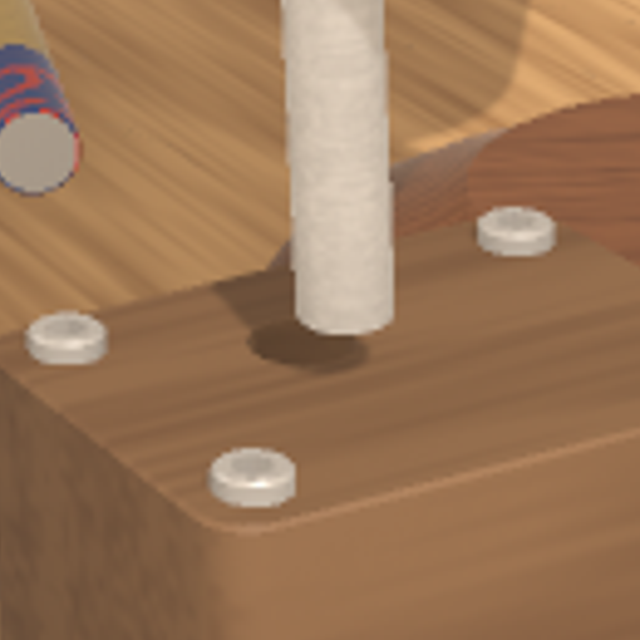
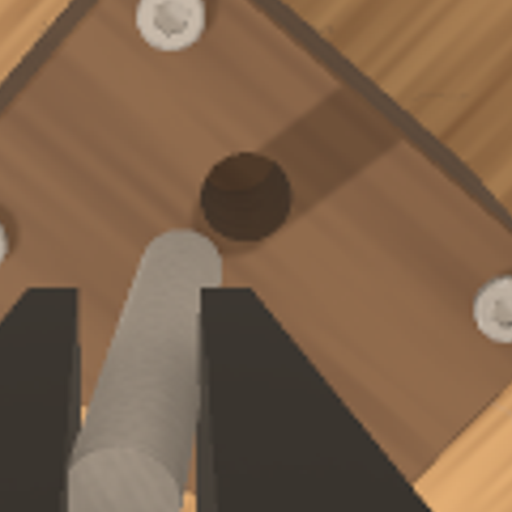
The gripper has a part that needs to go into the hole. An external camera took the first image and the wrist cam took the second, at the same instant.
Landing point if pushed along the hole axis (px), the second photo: (180, 254)
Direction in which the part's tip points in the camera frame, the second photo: [0.08, -0.28, 0.96]
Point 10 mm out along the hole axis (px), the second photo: (252, 222)
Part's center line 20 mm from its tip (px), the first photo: (334, 60)
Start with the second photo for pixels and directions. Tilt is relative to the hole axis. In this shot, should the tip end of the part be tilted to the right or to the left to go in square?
It should be tilted to the left.
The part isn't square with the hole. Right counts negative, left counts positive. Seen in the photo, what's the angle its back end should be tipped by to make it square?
-4°
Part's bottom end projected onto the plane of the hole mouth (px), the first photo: (346, 383)
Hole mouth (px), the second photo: (246, 197)
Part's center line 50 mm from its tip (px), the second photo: (130, 461)
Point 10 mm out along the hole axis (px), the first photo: (299, 218)
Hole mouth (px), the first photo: (301, 342)
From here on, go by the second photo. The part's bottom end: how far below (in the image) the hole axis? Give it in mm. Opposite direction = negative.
+5
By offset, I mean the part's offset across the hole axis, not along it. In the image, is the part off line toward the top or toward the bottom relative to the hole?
Toward the bottom
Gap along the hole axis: 6 mm
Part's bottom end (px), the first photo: (345, 311)
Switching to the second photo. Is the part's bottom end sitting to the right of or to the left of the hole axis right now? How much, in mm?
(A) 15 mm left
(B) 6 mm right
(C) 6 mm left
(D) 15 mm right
C
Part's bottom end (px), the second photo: (181, 269)
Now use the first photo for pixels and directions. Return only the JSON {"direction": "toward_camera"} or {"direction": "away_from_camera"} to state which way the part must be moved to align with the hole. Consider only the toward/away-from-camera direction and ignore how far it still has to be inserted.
{"direction": "away_from_camera"}
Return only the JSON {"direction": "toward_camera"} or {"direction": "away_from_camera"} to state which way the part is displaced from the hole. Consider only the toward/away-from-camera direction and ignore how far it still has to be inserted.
{"direction": "toward_camera"}
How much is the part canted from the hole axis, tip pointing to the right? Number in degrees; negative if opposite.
+2
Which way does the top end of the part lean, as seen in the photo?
Left
